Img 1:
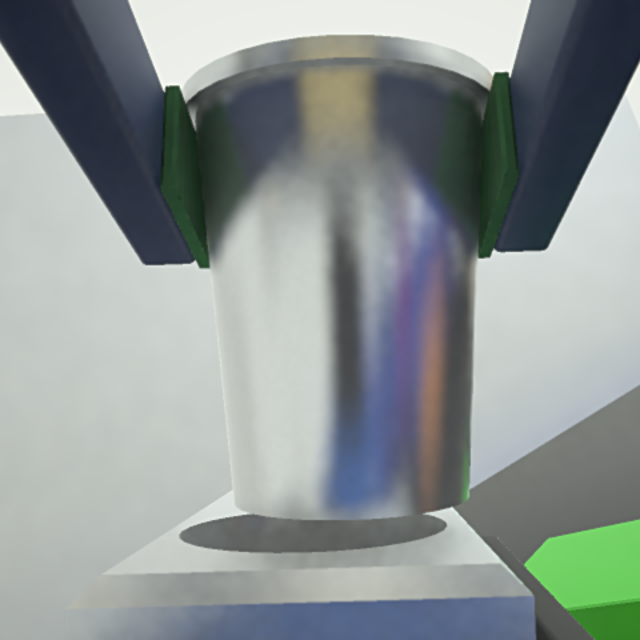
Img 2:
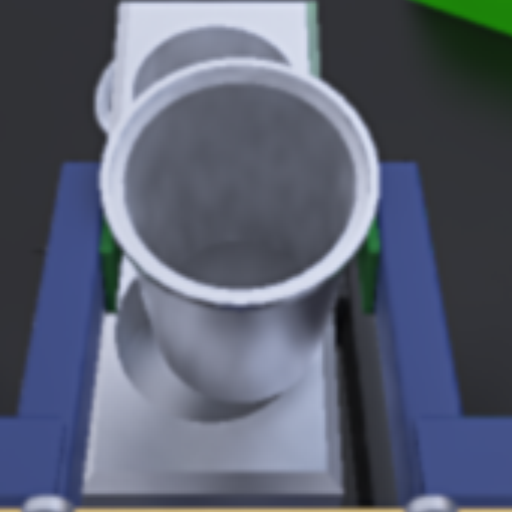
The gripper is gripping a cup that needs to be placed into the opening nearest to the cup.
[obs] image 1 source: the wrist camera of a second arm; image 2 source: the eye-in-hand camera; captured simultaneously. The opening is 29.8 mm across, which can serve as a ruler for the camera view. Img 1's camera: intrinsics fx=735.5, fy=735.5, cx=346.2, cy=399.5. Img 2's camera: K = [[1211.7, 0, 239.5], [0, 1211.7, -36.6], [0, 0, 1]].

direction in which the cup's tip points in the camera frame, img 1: [0.03, 1.00, 0.03]
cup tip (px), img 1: [351, 497]
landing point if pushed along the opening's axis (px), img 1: [352, 525]
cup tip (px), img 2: [239, 316]
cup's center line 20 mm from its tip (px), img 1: [345, 319]
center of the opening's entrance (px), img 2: [211, 326]
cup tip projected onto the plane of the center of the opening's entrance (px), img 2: [239, 325]
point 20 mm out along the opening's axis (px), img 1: [308, 349]
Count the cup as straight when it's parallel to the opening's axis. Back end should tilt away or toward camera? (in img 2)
away
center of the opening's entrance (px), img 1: [314, 526]
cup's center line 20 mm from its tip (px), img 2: [239, 257]
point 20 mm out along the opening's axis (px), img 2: [209, 263]
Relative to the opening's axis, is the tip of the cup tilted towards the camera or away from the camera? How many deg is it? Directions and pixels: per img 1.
2.6 degrees away
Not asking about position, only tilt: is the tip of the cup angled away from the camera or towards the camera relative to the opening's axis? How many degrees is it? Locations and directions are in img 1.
2.6 degrees away
